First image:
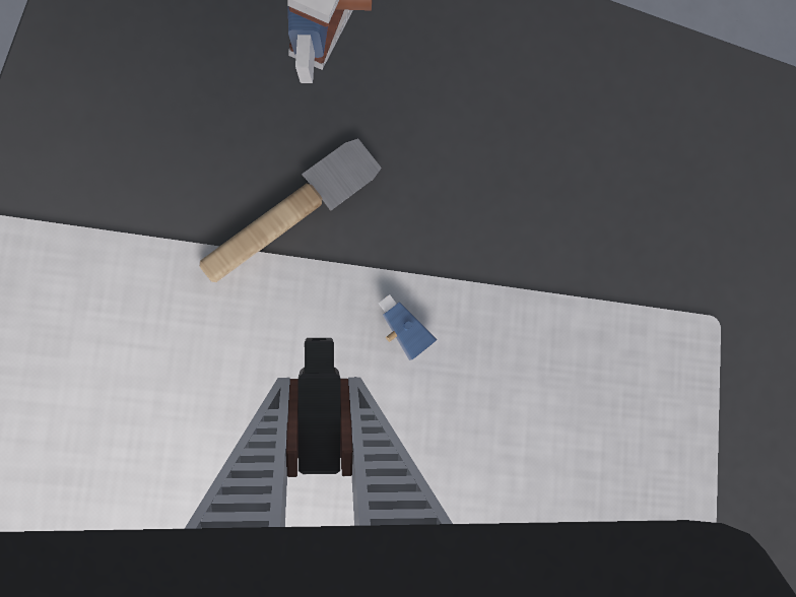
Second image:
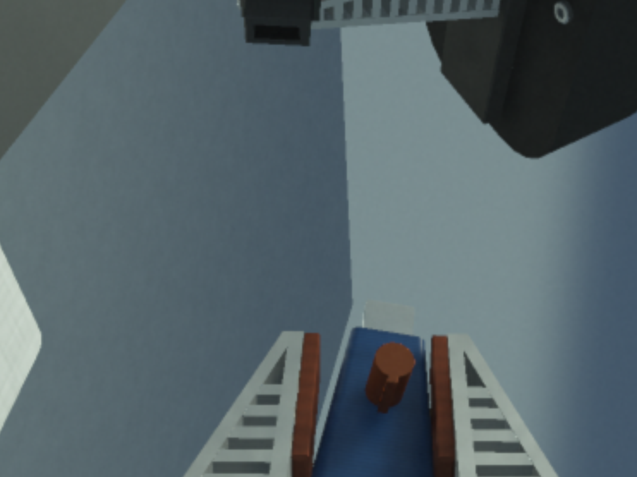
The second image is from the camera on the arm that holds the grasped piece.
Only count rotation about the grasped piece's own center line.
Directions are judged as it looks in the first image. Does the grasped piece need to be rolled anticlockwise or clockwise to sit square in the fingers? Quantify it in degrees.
9 deg clockwise

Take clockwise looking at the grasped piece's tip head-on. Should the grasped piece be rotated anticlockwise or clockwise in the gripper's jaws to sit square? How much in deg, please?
9 deg clockwise

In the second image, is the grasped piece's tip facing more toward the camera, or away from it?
Away

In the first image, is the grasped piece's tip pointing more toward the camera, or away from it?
Toward
